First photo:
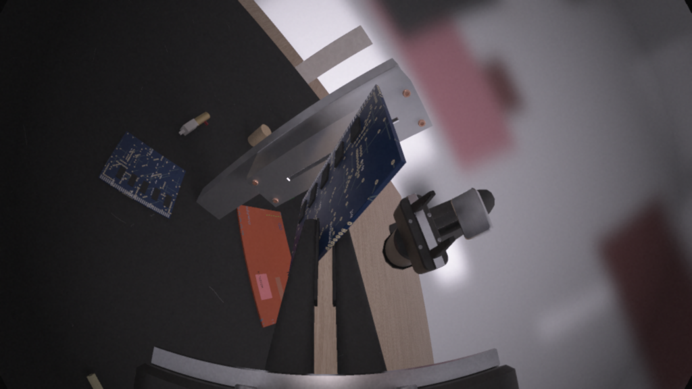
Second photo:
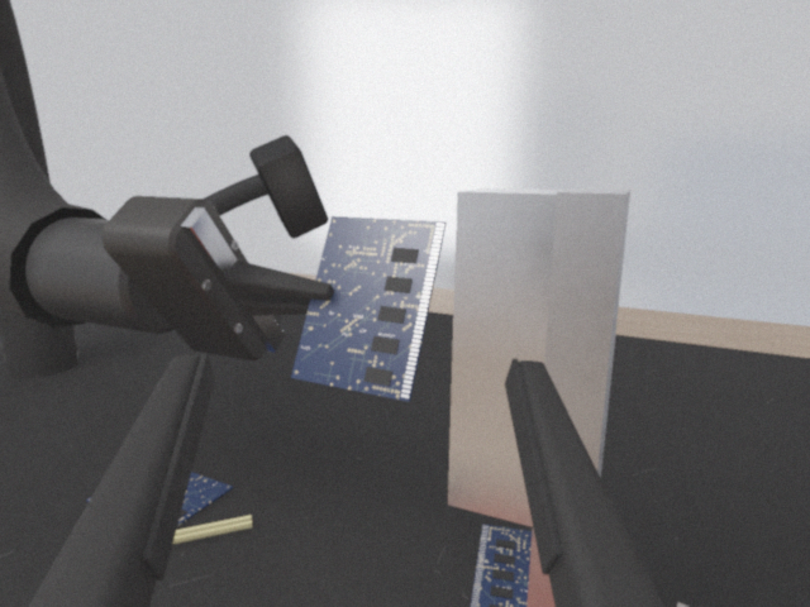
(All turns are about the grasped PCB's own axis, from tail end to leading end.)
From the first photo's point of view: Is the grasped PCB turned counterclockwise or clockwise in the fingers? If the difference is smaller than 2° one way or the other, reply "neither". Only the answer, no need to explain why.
Clockwise
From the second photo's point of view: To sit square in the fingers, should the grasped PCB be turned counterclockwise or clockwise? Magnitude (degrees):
Clockwise, 25°
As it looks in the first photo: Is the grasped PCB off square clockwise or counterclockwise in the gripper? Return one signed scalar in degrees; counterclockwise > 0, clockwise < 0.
-25
